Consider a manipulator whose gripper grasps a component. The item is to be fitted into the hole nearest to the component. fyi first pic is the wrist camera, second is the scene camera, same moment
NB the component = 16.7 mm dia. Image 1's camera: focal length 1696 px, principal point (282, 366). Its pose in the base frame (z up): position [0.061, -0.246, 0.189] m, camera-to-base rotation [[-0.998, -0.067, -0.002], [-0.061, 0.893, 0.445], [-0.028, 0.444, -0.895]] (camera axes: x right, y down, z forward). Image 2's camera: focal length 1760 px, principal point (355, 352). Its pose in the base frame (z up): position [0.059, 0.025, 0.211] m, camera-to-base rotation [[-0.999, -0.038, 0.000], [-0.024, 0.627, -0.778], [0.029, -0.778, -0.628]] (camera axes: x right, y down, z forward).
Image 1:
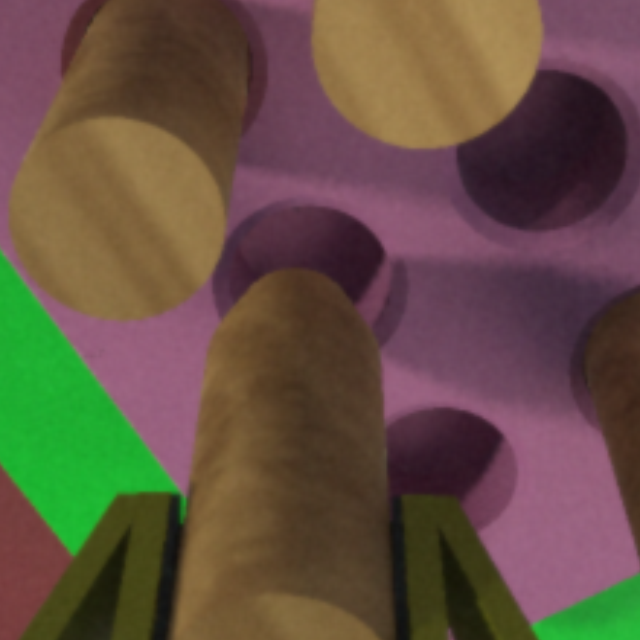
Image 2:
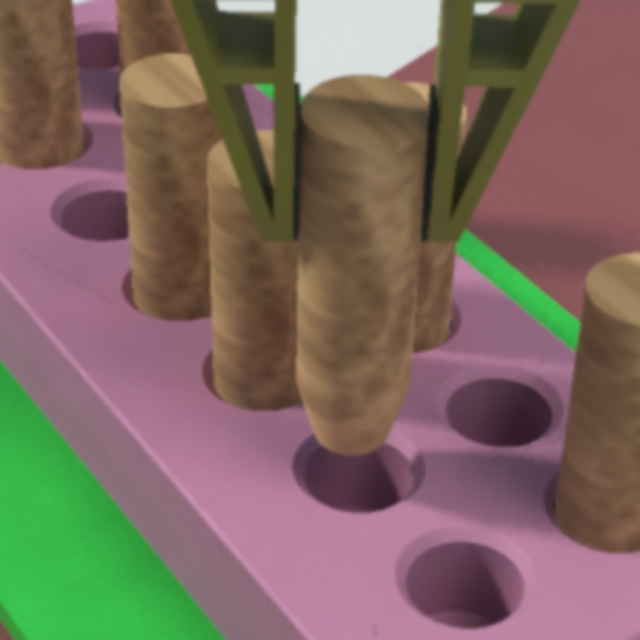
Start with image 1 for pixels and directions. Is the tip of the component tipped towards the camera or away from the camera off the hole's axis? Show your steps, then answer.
If it were straight, the component would be seen about 25° from end-on
It's seen about 27° from end-on
Its tail end leans 27 - 25 = 2° away from the camera, so its tip points towards the camera
=> Towards
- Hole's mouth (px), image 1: (310, 288)
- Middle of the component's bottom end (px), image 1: (295, 319)
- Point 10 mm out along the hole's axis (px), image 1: (309, 329)
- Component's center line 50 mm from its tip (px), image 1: (282, 627)
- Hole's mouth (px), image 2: (358, 466)
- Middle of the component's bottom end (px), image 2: (351, 428)
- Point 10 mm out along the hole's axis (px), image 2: (360, 417)
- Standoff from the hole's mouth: 7.7 mm
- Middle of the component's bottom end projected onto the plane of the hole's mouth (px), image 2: (349, 466)
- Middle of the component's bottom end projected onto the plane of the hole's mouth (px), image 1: (297, 288)

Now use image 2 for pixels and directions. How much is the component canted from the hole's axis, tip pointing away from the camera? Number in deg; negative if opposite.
2

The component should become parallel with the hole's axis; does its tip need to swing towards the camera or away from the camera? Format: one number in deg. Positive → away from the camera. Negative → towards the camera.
-2
